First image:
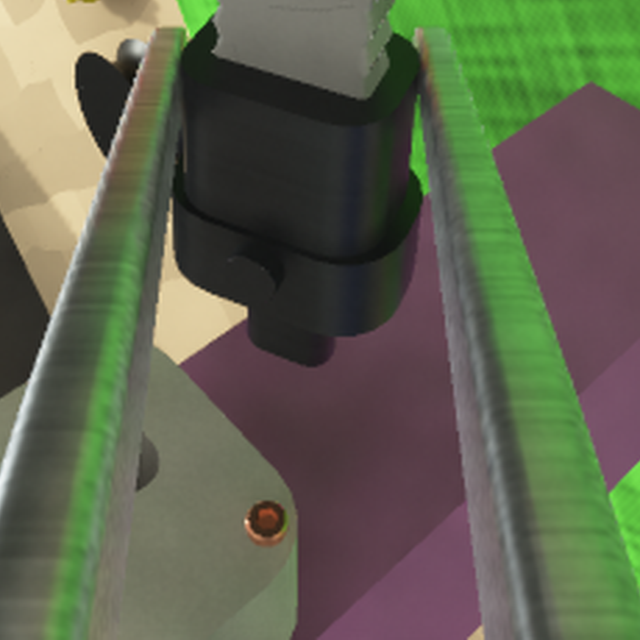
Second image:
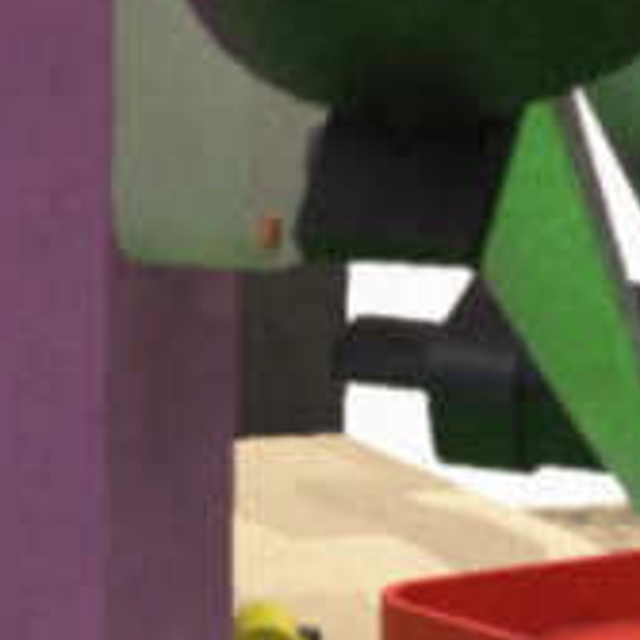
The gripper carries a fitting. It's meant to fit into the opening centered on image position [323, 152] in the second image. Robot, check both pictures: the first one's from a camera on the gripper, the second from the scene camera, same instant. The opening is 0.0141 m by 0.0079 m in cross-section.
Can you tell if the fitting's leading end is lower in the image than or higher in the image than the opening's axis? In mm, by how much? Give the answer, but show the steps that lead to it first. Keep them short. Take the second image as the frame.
Tip at (347, 347), opening at (323, 152)
Gap along the axis ≈ 6.1 mm
Pushed straight in, it lands at (303, 344)
Its miss has a component of 192.1 px down in the image
Scale that way ≈ 7.63 px/mm
Offset = 192.1 / 7.63 = 25.2 mm
So: 25.2 mm lower
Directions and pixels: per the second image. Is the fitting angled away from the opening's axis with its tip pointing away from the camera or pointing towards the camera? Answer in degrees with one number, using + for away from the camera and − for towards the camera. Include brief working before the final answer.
Tip at (347, 347)
20 mm back along its center line: (492, 363)
If it were straight, that would be at (492, 358)
The difference has a component of 0.2 px towards the camera
At about 2.53 px/mm, that's 0.2 / 2.53 = 0.1 mm
Its tail end leans asin(0.1 / 20) = 0° that way
So: 0
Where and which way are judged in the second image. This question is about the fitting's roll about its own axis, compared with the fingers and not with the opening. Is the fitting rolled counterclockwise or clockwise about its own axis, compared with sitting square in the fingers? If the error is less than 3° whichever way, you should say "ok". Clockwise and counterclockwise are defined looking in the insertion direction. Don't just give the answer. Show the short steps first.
Across its tip, its midline runs from (344, 328) to (349, 365)
Square in the fingers, that would run from (341, 335) to (352, 359)
So it's rolled about 24° clockwise
So: Clockwise
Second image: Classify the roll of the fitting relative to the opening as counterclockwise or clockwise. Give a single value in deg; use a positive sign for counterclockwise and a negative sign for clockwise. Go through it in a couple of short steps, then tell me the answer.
Across its tip, its midline runs from (344, 328) to (349, 365)
Matched to the opening, that would run from (348, 325) to (346, 369)
So it's rolled about 25° counterclockwise
So: 25
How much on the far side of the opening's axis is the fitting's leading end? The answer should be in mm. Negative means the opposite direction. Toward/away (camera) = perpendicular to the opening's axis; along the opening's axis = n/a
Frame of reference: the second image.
-2.4
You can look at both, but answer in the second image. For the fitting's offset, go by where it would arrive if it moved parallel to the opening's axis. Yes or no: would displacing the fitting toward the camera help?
No
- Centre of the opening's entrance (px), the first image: (115, 447)
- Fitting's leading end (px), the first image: (290, 341)
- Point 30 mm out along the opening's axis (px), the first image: (92, 287)
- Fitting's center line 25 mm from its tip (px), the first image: (295, 204)
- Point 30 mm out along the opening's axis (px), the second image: (542, 165)
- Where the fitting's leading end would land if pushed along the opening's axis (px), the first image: (290, 370)
